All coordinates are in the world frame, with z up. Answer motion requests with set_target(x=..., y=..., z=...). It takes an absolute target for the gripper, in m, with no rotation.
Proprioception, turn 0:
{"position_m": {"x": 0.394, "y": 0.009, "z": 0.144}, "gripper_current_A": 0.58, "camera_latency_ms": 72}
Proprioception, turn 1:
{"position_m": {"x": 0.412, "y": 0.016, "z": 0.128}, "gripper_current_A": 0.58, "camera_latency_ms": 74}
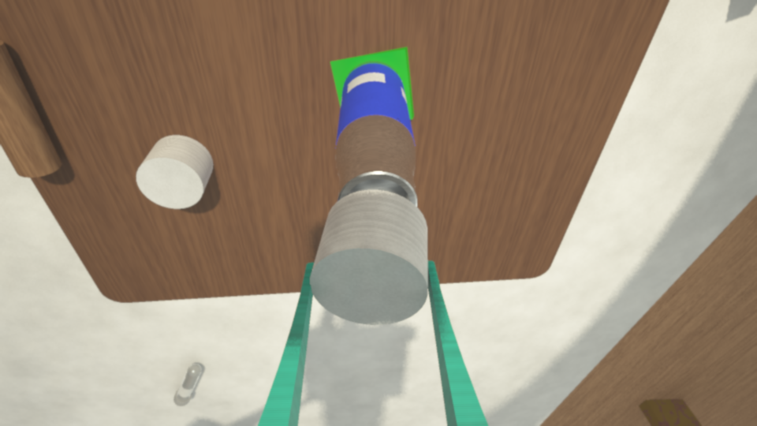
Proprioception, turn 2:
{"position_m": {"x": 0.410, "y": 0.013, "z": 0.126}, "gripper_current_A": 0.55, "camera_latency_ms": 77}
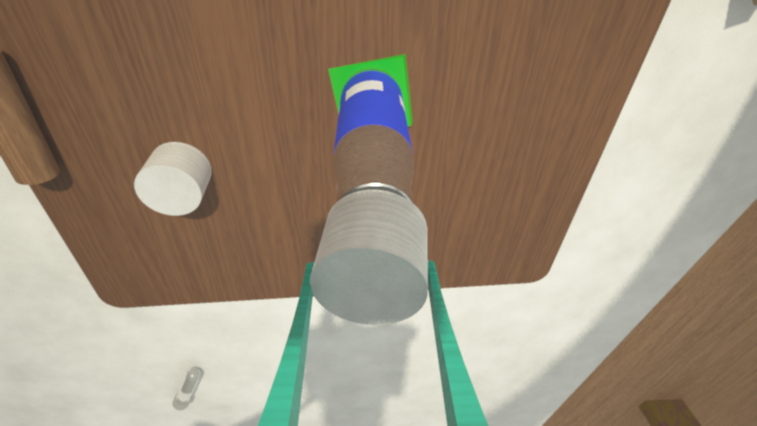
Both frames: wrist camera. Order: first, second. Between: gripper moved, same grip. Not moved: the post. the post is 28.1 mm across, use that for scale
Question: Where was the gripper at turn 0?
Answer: {"x": 0.394, "y": 0.009, "z": 0.144}
